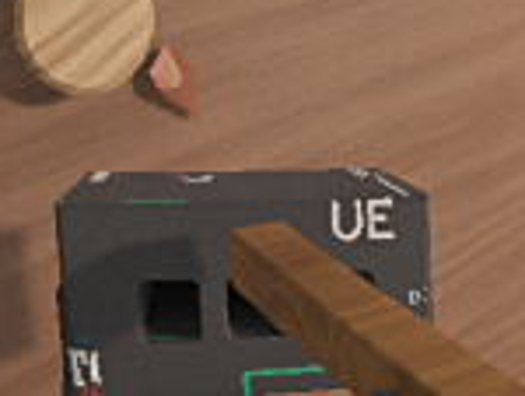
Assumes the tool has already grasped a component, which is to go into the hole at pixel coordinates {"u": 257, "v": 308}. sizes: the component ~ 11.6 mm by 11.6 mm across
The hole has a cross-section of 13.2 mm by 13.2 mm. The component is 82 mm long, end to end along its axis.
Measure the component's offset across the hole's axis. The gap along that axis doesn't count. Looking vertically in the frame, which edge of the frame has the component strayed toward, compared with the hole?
The top edge

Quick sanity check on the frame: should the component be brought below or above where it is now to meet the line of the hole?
Below

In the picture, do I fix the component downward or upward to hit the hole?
Fix it downward in the picture.

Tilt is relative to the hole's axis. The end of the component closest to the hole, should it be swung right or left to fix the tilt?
It should be swung right.

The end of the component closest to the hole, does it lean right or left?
It leans left.

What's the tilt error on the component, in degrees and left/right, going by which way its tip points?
20° left

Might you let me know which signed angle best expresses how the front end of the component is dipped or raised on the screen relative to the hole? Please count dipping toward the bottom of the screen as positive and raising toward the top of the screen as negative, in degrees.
-10°

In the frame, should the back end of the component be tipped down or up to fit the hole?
up

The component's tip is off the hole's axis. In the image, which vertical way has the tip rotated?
Up
